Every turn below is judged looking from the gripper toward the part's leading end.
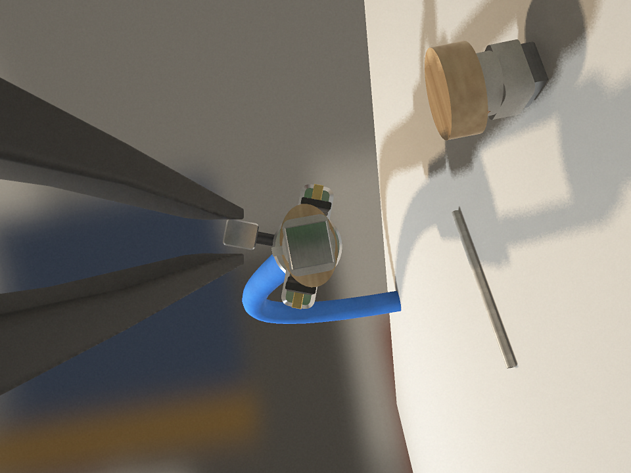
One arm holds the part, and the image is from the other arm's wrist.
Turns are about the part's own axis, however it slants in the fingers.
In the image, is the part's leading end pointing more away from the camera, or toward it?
toward

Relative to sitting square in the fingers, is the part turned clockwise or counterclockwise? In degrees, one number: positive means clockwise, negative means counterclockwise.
20.6
